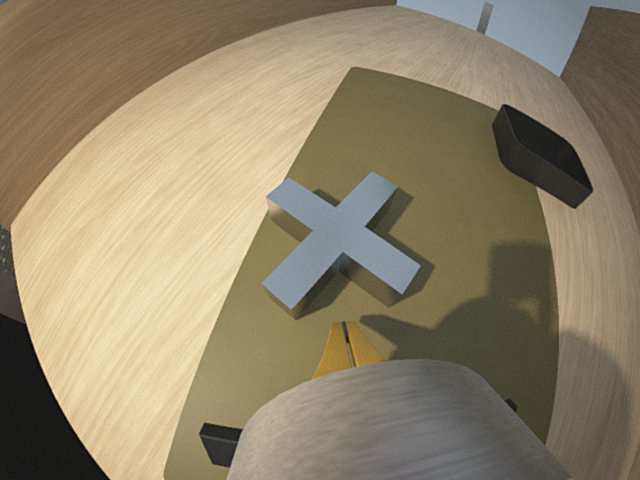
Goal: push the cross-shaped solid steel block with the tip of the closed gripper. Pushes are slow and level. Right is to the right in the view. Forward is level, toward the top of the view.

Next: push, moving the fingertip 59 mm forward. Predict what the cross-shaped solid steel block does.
It slides along with almost no turn.

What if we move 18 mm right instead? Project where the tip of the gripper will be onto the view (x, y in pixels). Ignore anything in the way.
(373, 324)

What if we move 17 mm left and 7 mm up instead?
(315, 322)
